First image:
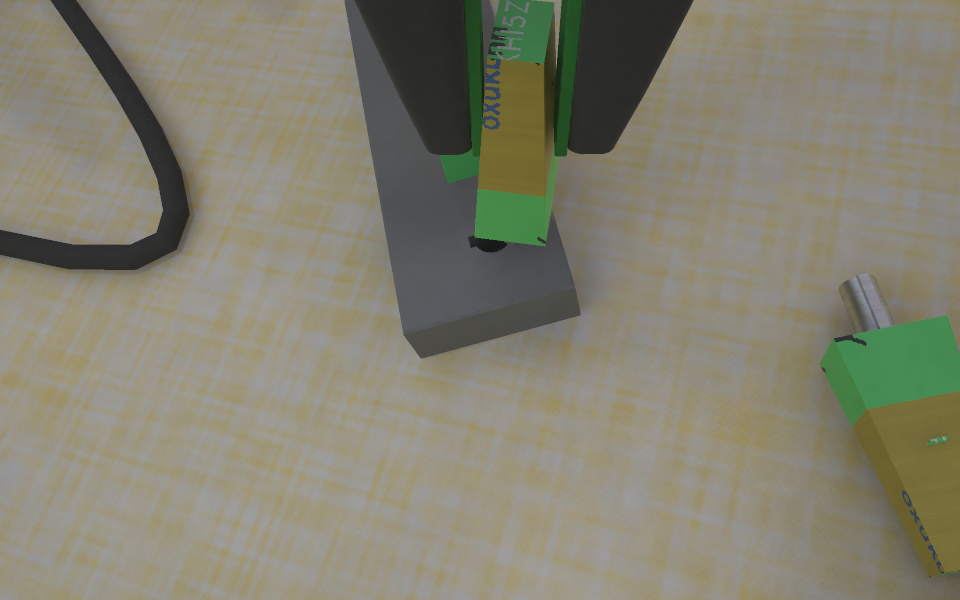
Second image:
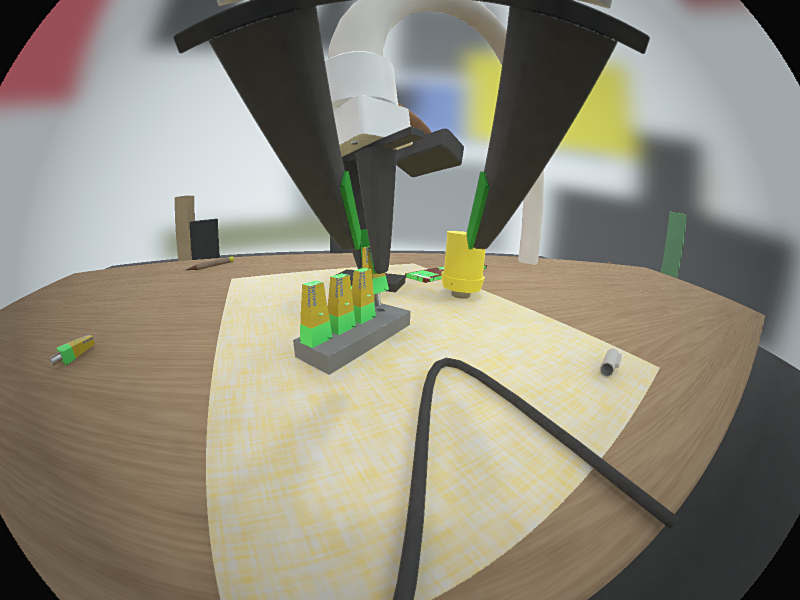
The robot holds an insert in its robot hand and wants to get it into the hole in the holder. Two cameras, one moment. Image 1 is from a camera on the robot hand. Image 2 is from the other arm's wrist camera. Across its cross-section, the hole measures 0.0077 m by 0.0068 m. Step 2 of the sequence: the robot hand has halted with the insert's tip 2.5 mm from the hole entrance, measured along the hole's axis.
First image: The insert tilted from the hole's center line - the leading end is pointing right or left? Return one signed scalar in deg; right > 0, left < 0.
-10
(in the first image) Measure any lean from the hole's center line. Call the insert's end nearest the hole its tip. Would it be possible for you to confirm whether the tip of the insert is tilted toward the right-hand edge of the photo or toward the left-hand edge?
It is tilted toward the left-hand edge.
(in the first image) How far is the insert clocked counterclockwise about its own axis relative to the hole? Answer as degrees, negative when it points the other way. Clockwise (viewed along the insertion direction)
-21
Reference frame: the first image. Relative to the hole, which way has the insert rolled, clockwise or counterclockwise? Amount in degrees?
21° clockwise
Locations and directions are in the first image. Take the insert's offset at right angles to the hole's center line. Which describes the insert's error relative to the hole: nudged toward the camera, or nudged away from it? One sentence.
It's nudged toward the camera.
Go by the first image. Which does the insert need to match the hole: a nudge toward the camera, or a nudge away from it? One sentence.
It needs a nudge away from the camera.
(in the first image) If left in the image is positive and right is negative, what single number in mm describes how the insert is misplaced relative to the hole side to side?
-4.3 mm
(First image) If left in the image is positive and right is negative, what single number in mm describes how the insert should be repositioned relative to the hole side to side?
+4.3 mm
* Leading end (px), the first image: (516, 232)
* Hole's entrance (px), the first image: (492, 235)
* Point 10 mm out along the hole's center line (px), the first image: (481, 206)
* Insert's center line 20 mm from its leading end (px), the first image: (518, 161)
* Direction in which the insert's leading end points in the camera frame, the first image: [0.03, 0.46, 0.88]
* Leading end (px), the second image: (377, 304)
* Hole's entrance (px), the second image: (380, 309)
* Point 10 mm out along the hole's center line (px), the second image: (380, 297)
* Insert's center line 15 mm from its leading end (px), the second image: (375, 286)
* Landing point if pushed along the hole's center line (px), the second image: (377, 307)
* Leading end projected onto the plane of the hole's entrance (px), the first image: (519, 239)
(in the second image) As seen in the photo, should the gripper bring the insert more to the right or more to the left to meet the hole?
It should bring it more to the right.
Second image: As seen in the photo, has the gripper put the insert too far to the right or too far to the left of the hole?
It has put it too far to the left.
